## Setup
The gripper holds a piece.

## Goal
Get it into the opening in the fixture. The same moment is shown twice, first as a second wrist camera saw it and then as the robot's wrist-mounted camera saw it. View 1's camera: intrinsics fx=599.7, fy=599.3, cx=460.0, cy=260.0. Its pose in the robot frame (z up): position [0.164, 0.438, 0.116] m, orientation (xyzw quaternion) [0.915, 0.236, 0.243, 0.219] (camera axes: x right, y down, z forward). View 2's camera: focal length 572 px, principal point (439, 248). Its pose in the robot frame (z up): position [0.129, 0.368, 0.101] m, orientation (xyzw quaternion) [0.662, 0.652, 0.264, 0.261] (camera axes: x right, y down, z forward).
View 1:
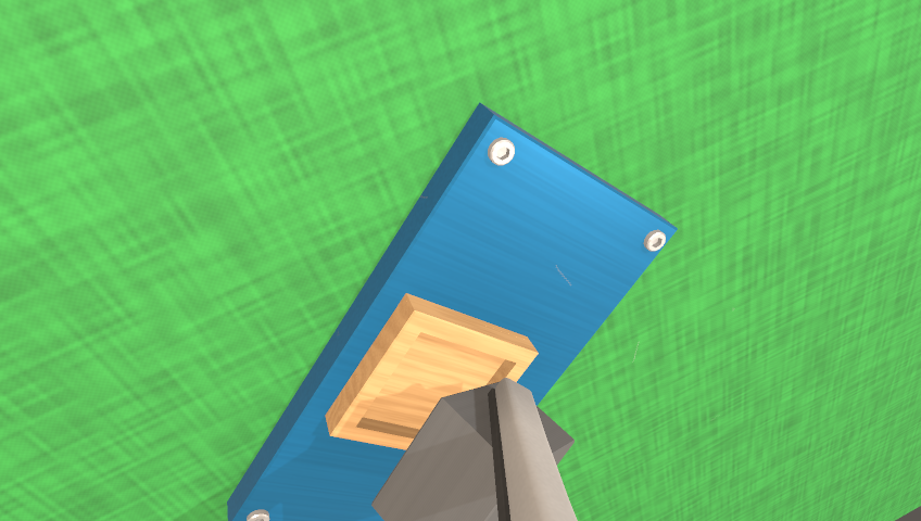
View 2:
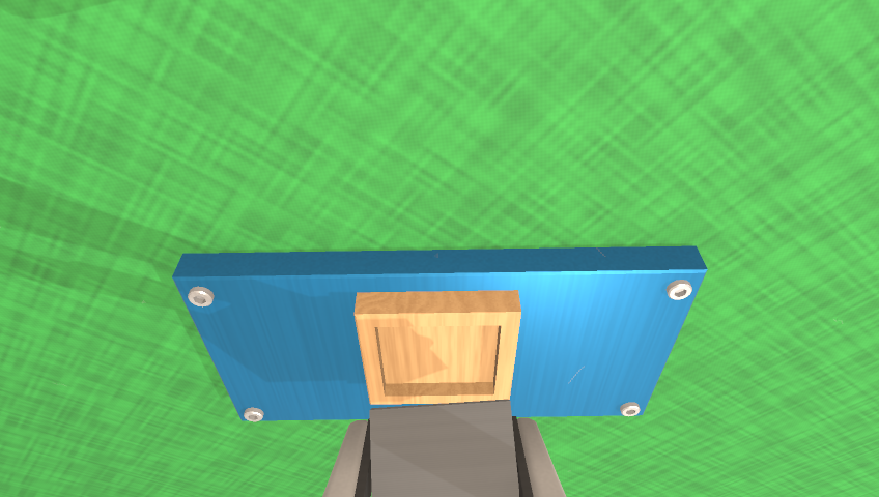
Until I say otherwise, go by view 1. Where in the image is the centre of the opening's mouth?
(438, 394)
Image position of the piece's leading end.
(442, 437)
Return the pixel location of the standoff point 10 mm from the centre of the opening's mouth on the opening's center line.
(451, 424)
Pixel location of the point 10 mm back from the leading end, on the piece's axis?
(475, 470)
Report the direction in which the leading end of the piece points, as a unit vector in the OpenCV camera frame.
[-0.69, -0.57, 0.44]
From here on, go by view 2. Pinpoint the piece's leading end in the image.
(439, 406)
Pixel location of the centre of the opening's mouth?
(438, 363)
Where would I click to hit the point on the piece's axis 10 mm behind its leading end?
(442, 453)
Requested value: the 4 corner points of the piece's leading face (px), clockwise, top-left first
(369, 408), (510, 398), (495, 405), (381, 412)
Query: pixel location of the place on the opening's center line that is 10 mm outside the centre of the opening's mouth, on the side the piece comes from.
(439, 398)
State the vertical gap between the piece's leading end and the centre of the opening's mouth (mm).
15.1
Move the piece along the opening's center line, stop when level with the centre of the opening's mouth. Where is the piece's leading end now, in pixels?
(438, 352)
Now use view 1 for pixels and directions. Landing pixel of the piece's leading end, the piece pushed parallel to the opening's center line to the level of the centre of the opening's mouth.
(422, 389)
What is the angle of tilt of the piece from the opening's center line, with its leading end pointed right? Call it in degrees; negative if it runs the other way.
-20.3
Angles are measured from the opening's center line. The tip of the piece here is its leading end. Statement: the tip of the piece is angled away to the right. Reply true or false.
false
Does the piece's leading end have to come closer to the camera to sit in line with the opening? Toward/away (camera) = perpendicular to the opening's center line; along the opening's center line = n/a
no
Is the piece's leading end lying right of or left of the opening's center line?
left
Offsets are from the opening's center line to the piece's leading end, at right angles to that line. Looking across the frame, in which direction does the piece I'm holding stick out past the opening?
To the left.
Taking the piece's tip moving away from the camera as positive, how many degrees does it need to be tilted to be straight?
20.8°
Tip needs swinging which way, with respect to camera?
Away from the camera.
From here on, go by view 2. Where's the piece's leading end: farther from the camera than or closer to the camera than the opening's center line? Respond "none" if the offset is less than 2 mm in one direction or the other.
closer
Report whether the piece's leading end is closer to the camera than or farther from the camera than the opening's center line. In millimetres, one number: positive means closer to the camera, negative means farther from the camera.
+4.7
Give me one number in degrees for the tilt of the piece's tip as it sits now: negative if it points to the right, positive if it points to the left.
+3.1°
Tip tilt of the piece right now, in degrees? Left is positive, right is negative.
+3.1°
